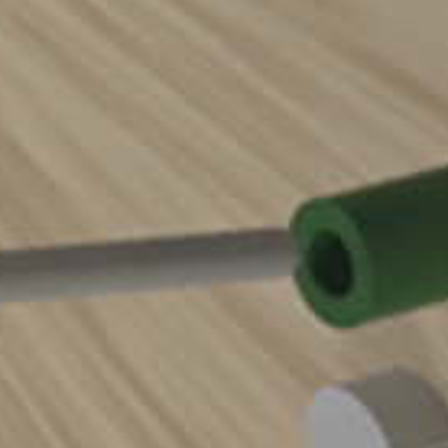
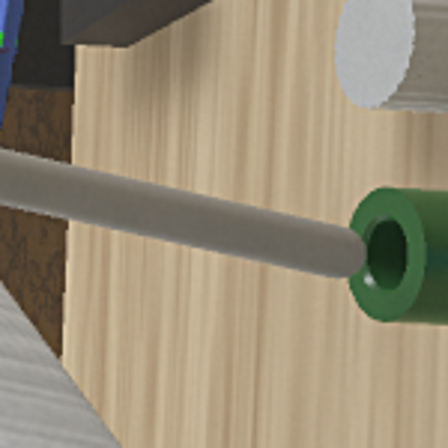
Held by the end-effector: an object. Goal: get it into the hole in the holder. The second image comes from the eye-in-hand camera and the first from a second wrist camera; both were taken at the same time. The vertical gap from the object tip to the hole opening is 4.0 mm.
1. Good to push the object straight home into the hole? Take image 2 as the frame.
No. Tilt the object's back end 9 degrees toward the bottom of the picture and 5 degrees further from the camera, pivoting on its tip. Shift the object 0.3 cm further from the camera. Then guide it straight in.
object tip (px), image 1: (297, 251)
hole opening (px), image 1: (327, 264)
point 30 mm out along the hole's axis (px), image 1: (45, 340)
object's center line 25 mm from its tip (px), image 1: (43, 273)
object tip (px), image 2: (360, 257)
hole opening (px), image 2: (383, 254)
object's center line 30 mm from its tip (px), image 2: (66, 191)
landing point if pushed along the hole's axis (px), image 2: (401, 259)
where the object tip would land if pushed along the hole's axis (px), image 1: (334, 241)
